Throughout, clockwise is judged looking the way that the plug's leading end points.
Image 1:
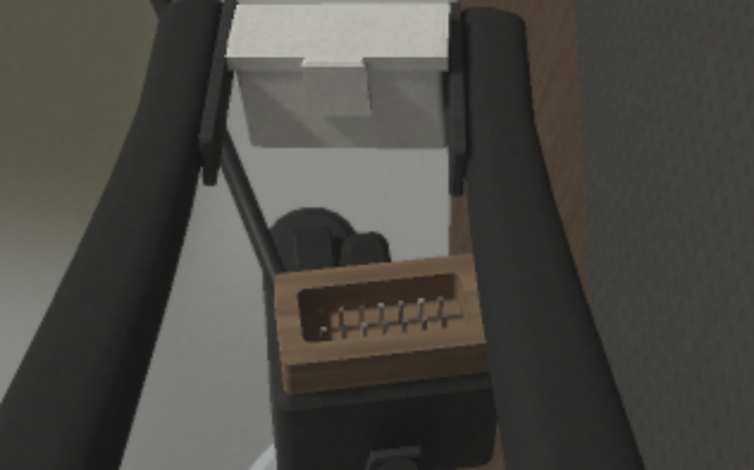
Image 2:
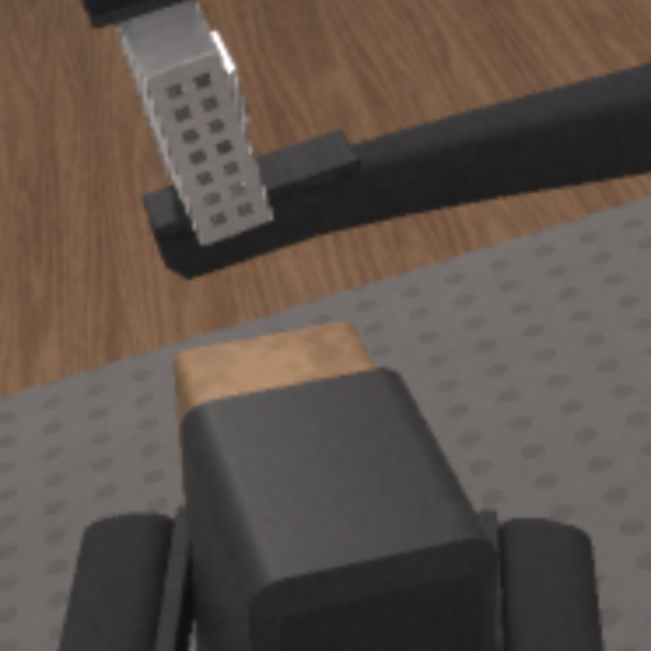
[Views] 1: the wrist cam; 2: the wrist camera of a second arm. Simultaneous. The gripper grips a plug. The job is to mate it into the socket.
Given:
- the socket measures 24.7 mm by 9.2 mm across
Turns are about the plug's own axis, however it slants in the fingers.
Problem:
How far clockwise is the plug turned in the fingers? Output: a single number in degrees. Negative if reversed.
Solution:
3
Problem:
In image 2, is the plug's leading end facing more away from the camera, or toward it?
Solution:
Toward
